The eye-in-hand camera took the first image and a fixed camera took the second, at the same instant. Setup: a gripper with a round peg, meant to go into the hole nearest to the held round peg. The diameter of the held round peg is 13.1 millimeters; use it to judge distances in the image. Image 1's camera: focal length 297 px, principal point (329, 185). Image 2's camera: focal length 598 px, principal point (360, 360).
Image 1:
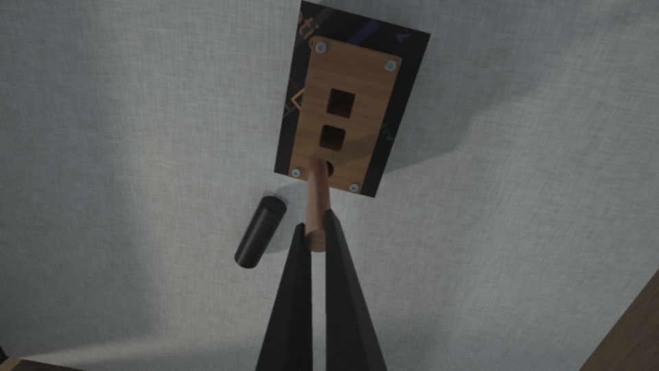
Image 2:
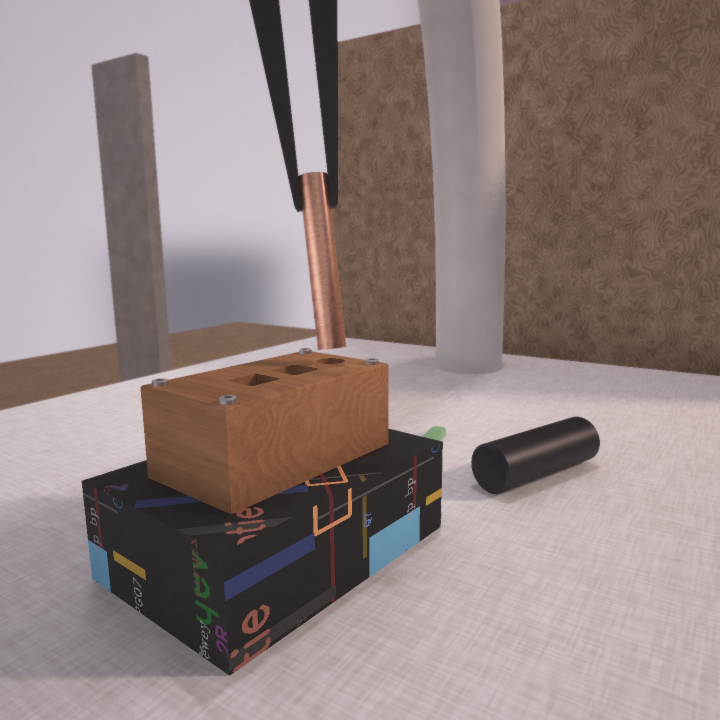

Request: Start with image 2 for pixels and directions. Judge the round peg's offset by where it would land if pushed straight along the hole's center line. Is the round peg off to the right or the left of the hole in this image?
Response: The right
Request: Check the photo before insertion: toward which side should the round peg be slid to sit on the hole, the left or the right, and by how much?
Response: The left, 0.8 mm
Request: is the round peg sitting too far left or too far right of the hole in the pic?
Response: too far right
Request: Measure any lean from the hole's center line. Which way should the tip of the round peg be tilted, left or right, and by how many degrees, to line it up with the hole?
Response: Left, 5 degrees
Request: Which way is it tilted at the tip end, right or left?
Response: right
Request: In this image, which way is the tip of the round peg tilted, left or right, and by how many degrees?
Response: Right, 5 degrees
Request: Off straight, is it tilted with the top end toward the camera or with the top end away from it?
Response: Top away
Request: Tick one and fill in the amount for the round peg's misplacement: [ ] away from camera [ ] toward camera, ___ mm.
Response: Toward camera, 5.9 mm
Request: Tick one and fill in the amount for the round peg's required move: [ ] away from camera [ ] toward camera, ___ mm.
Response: Away from camera, 5.9 mm
